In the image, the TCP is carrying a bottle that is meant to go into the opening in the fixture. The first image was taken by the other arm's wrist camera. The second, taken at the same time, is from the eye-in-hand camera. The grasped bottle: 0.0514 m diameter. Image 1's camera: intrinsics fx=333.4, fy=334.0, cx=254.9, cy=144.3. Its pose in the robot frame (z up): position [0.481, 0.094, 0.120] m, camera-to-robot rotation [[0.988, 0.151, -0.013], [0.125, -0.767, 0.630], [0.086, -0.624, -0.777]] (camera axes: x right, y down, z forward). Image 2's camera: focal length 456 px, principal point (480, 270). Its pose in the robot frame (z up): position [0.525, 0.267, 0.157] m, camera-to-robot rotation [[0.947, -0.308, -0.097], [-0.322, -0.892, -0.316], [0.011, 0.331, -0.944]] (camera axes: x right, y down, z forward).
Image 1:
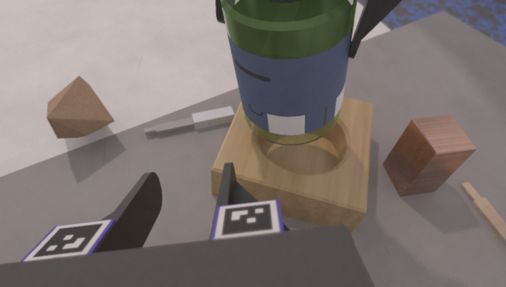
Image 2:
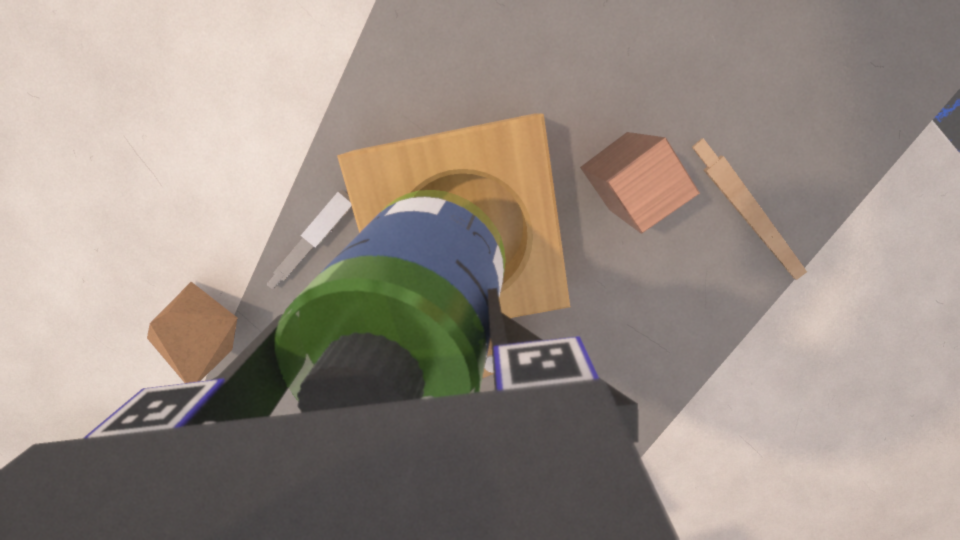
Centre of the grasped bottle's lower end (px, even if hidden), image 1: (291, 108)
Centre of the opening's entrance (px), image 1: (302, 134)
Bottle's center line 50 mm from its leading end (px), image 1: (289, 28)
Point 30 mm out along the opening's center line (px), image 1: (314, 95)
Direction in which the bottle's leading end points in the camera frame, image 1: [0.11, 0.58, 0.81]
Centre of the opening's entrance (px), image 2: (463, 239)
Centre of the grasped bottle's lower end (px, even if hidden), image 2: (437, 255)
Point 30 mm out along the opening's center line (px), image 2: (461, 262)
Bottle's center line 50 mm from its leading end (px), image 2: (397, 331)
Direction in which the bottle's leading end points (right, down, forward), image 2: [0.14, -0.45, 0.88]
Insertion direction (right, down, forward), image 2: [-0.01, -0.33, 0.94]
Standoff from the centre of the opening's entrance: 17.0 mm
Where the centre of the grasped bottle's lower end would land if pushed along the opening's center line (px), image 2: (440, 242)
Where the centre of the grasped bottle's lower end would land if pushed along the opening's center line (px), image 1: (286, 129)

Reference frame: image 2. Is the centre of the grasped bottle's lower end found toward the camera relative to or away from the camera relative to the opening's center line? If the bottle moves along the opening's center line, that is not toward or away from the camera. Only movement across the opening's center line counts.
Away

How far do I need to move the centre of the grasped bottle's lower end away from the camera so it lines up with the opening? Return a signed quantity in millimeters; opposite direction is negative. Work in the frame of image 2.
-3.0

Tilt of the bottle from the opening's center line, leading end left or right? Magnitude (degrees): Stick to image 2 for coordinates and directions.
Right, 7.1 degrees

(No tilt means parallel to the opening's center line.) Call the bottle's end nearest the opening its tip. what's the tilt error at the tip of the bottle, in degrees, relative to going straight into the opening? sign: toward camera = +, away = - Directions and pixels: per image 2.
+9.2°

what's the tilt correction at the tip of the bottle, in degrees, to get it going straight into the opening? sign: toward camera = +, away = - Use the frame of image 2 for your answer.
-9.2°

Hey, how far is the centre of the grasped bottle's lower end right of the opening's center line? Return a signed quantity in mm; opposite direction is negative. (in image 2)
-9.0
